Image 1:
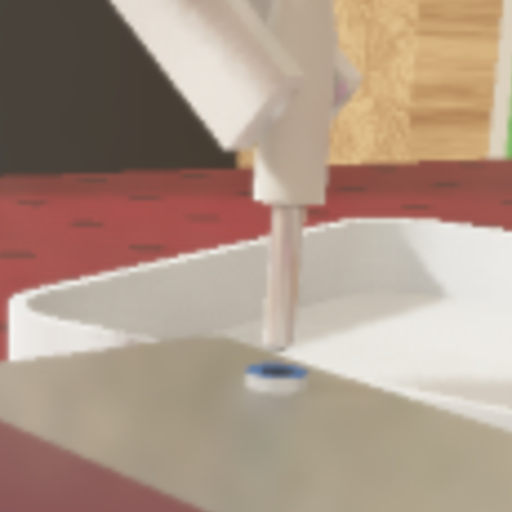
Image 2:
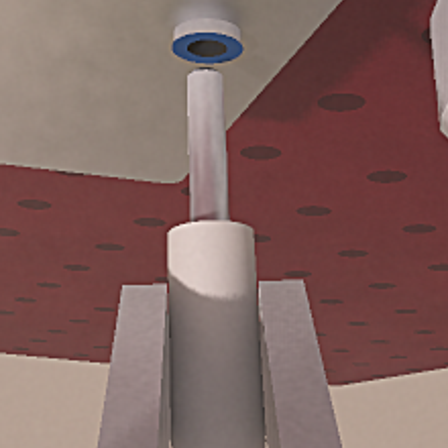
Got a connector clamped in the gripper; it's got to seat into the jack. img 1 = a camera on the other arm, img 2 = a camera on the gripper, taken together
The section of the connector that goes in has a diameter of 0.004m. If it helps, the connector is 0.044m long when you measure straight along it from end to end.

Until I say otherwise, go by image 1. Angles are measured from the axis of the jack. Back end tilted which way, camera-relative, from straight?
Away from the camera.
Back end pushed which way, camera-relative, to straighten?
Toward the camera.
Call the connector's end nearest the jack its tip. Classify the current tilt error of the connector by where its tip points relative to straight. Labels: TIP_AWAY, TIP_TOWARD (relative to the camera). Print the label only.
TIP_TOWARD
